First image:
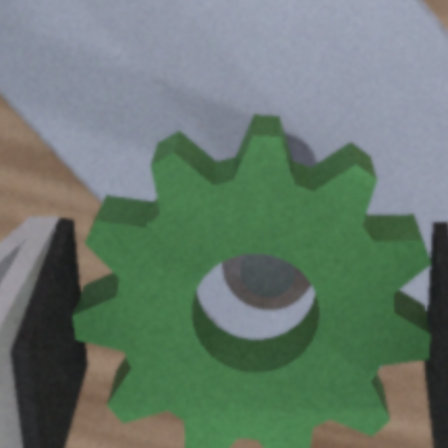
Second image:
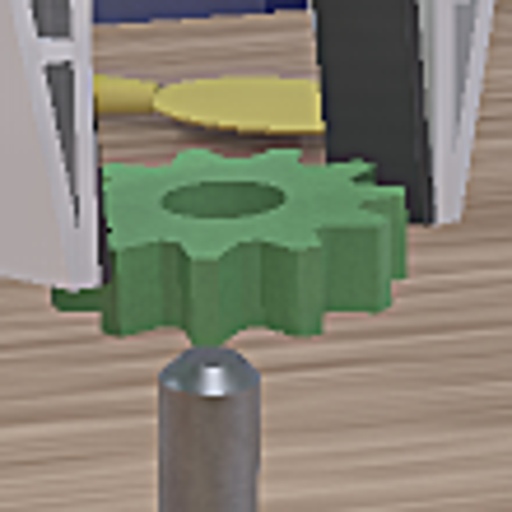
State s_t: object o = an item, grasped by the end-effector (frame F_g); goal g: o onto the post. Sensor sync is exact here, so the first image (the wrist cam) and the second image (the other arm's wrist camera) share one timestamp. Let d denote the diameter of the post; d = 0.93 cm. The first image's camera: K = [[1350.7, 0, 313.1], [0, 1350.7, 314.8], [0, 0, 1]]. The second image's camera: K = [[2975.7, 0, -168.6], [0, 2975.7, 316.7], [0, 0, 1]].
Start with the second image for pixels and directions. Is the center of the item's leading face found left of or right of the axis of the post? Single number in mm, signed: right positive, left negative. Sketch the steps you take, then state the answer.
Leading end at (226, 283), post at (210, 356)
Gap along the axis ≈ 7.2 mm
Pushed straight on, it lands at (224, 358)
Its miss has a component of 14.1 px right
Scale that way ≈ 11.06 px/mm
Offset = 14.1 / 11.06 = 1.3 mm
=> 1.3
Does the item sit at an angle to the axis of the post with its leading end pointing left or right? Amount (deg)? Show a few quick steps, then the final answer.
Leading end at (226, 283)
10 mm back along its center line: (222, 177)
If it were straight, that would be at (228, 178)
The difference has a component of 5.6 px left
At about 11.32 px/mm, that's 5.6 / 11.32 = 0.5 mm
Its tail end leans asin(0.5 / 10) = 3° that way, so its leading end points right
=> Right, 3°
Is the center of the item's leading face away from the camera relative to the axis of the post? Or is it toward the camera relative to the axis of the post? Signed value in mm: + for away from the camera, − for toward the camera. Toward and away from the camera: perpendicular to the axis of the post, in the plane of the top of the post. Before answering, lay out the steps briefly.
The second image: leading end at (226, 283), post at (210, 356)
The first image: leading end at (256, 283), post at (268, 272)
Let g be the gap along the axis, d the offset away from the second image's camera, and s the offset to the right in the second image
s ≈ 1.3 mm
In the second image it looks 6.6 mm out along the axis: 0.93 g + 0.36 d = 6.6
In the first image it looks 1.2 mm out along the axis: 0.3 g + 0.87 d - 0.38 s = 1.2
Solving: g = 7.3 mm, d = -0.6 mm
=> -0.6
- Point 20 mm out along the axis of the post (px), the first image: (258, 342)
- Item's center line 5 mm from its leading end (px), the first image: (255, 302)
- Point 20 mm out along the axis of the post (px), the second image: (214, 146)
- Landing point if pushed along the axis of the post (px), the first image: (259, 260)
